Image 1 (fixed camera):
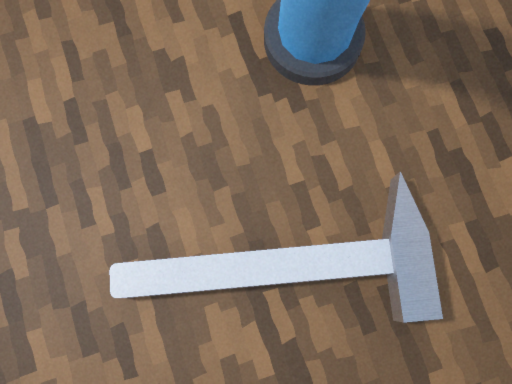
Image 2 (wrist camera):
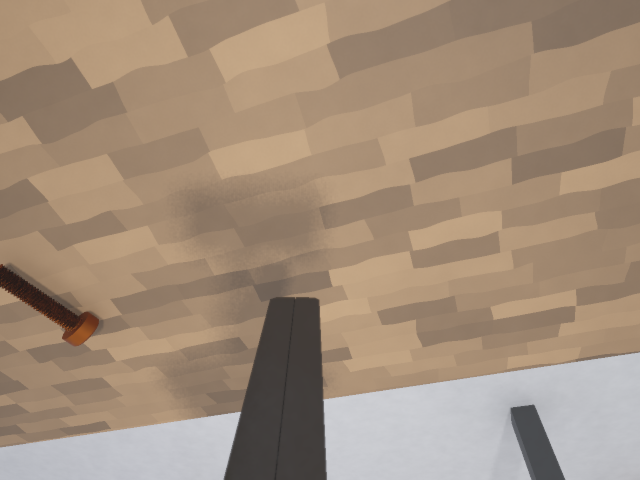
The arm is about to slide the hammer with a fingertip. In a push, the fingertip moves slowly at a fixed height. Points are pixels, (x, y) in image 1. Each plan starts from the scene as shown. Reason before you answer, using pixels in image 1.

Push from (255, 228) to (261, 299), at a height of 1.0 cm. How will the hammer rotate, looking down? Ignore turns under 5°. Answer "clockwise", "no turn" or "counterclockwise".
Center of mass: (390, 260)
Looking along the push, its line passes 10.6 cm right of the center of mass.
Pushing on the right turns it counterclockwise.
Answer: counterclockwise

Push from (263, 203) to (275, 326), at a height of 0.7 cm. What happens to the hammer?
Center of mass: (390, 260)
Looking along the push, its line passes 9.7 cm right of the center of mass.
Pushing on the right turns it counterclockwise.
Answer: It slides, and turns counterclockwise by about 35° (seen from above).

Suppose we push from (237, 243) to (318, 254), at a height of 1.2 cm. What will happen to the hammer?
Center of mass: (390, 260)
Looking along the push, its line passes 0.3 cm right of the center of mass.
The fingertip meets that side 77° from head-on, so it slides along it, and the force ends up right of the center of mass.
That turns it counterclockwise.
Answer: It slides, and turns counterclockwise by about 10° (seen from above).

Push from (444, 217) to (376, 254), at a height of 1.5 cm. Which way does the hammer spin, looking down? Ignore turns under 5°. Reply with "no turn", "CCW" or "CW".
Center of mass: (390, 260)
Looking along the push, its line passes 1.0 cm right of the center of mass.
Pushing on the right turns it counterclockwise.
Answer: CCW
